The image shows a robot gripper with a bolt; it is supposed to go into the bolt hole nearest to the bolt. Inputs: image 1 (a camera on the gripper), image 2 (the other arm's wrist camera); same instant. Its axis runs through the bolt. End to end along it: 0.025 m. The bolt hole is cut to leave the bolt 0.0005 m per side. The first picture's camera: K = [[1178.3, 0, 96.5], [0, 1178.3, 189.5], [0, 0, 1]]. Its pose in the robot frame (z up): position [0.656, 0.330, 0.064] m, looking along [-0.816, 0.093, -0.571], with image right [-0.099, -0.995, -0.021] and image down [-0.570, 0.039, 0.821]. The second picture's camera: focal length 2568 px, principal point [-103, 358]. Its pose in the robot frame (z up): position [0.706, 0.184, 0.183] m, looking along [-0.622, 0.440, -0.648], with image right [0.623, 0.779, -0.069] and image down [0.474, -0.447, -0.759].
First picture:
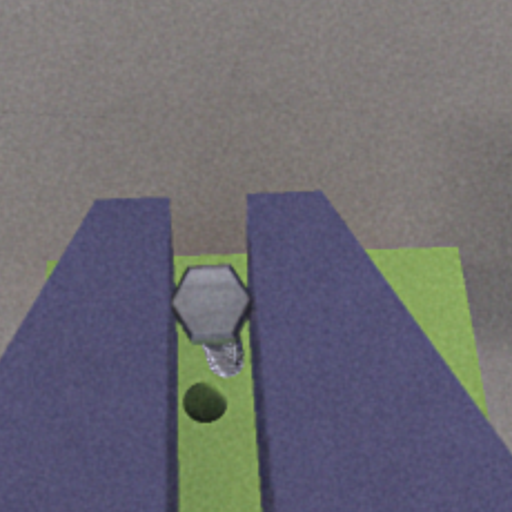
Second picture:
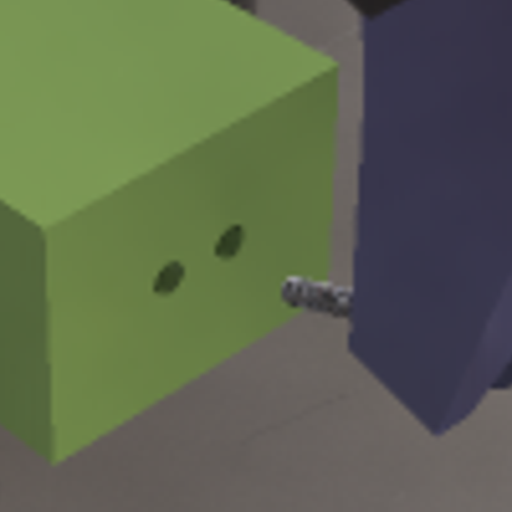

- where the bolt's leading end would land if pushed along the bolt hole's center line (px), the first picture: [227, 413]
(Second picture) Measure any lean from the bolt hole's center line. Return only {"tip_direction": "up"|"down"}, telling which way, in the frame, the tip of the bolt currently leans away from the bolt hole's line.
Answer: {"tip_direction": "down"}
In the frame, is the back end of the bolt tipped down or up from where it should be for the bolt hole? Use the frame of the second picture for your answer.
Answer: up
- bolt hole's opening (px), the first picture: [205, 402]
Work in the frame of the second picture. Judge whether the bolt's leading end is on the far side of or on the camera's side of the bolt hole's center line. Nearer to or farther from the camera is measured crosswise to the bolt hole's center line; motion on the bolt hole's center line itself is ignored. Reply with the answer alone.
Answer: camera's side
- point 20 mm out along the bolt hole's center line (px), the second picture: [374, 335]
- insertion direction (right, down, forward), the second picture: [-0.62, -0.47, 0.62]
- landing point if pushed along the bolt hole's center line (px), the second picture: [215, 242]
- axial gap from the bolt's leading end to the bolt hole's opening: 10.6 mm
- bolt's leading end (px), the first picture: [226, 360]
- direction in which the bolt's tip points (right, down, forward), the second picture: [-0.60, -0.19, 0.77]
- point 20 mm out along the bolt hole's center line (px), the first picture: [198, 290]
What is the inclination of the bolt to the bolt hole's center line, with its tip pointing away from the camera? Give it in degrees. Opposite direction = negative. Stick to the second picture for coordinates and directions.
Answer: 12
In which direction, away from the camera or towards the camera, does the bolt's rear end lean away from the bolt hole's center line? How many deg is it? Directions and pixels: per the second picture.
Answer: towards, 12 degrees
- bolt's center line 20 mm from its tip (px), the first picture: [214, 315]
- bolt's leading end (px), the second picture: [290, 290]
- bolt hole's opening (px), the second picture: [229, 243]
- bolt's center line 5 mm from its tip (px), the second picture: [327, 299]
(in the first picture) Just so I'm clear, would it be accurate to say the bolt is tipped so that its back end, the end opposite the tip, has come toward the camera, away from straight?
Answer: Yes
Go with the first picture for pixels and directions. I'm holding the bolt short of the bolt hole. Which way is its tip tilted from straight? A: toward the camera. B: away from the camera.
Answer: B
